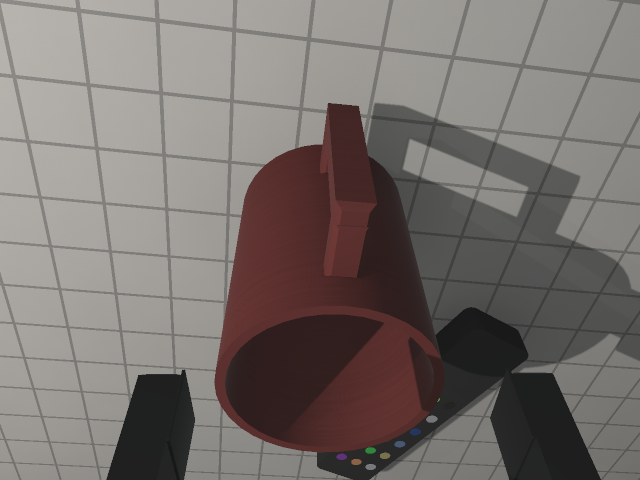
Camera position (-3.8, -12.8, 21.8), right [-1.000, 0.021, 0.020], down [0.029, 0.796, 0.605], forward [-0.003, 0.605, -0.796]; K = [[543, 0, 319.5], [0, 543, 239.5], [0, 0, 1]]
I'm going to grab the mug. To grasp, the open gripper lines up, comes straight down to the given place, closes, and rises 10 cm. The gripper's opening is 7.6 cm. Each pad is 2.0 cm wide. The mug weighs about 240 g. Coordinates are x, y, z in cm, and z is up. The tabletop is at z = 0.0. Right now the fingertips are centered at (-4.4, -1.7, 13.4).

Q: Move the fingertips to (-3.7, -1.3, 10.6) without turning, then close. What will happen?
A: The fingers miss it, and close on air.

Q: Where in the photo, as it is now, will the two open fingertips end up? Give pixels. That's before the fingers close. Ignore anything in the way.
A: (187, 322) and (446, 322)

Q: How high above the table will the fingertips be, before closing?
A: 10.6 cm

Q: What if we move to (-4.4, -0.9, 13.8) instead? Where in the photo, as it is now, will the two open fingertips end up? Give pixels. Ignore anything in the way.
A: (192, 430) and (497, 428)

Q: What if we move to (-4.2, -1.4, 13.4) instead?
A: (186, 403) and (489, 402)

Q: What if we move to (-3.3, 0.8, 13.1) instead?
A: (168, 443) and (440, 440)

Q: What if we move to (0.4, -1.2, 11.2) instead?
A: (38, 345) and (306, 344)

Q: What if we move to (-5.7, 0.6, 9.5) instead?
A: (261, 336) and (490, 336)
